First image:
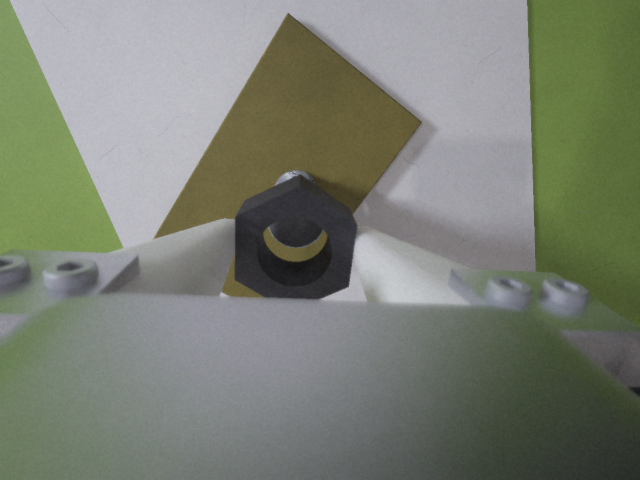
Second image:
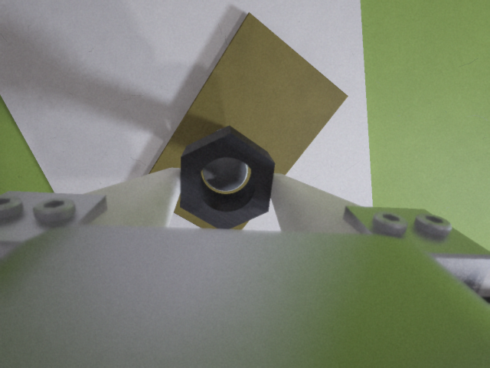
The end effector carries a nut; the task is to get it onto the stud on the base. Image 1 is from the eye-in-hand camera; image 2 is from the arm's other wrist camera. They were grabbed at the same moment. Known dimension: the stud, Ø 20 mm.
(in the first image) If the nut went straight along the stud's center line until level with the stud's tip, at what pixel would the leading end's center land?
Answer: [295, 227]

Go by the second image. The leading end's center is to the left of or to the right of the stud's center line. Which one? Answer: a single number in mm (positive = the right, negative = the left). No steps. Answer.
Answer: 0.3

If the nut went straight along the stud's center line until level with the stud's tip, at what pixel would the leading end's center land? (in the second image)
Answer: [226, 166]

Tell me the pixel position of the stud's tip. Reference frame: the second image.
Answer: [225, 171]

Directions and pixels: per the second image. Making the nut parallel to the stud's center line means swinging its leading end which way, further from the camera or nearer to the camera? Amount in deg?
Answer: nearer, 1 degree

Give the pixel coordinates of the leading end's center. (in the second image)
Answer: [226, 170]

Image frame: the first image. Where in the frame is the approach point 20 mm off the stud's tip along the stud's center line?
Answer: [296, 242]

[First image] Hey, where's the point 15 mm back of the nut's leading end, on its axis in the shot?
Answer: [294, 250]

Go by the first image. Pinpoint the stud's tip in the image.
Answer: [296, 221]

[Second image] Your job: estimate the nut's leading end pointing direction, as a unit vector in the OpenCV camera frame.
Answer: [-0.08, -0.35, 0.93]

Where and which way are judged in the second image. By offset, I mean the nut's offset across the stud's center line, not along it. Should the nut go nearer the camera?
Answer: No

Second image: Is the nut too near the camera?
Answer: Yes

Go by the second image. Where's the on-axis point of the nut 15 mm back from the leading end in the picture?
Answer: [226, 183]

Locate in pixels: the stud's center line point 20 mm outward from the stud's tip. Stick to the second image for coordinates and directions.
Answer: [225, 189]

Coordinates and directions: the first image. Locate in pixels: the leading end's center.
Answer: [295, 232]
